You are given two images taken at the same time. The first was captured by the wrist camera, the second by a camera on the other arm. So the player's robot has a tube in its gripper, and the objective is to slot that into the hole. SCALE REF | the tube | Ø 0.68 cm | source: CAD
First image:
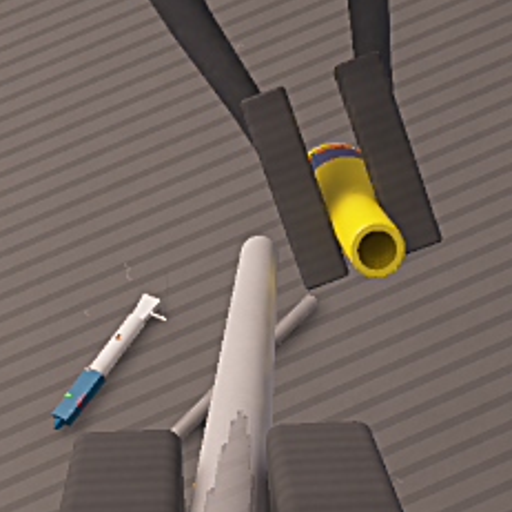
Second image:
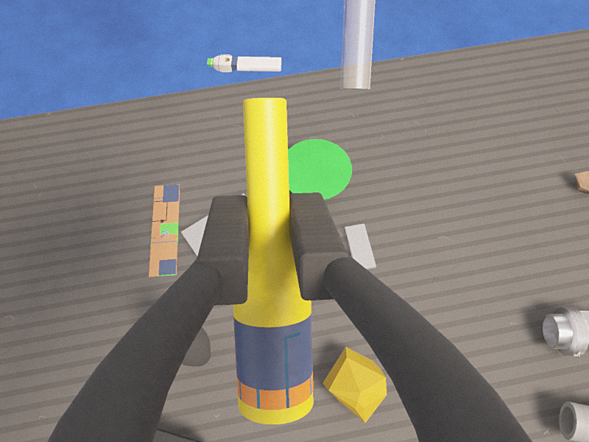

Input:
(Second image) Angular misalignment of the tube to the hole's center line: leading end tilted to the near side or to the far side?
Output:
Far side
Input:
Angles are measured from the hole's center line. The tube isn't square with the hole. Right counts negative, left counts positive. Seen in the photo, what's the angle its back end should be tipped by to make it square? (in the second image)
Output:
3.1°
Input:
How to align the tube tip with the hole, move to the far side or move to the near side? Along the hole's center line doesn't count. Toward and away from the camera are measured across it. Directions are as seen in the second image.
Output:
Far side
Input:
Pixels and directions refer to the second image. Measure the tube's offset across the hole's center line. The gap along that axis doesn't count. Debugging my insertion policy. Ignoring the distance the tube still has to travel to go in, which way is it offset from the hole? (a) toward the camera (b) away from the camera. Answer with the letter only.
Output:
a
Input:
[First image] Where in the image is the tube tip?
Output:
[259, 254]
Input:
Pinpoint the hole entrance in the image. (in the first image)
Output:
[377, 250]
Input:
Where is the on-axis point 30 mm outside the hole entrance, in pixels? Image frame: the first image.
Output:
[399, 283]
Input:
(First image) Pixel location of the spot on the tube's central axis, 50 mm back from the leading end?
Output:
[253, 302]
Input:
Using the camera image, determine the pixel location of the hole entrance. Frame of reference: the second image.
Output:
[264, 99]
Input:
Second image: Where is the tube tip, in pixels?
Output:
[355, 88]
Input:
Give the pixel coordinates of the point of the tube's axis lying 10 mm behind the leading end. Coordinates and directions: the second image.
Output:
[357, 43]
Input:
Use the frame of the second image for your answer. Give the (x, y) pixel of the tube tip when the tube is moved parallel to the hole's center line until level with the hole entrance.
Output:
[355, 95]
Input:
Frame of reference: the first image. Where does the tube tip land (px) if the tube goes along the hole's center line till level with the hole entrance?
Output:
[259, 253]
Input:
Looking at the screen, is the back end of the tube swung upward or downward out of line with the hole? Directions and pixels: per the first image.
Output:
upward
